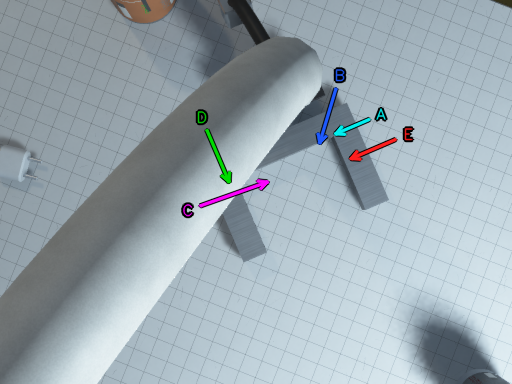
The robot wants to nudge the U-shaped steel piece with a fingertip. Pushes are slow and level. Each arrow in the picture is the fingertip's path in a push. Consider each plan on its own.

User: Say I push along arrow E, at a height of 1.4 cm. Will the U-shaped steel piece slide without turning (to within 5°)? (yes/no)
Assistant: yes

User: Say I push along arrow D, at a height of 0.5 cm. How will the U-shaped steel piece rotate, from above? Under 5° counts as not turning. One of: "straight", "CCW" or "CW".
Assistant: CCW
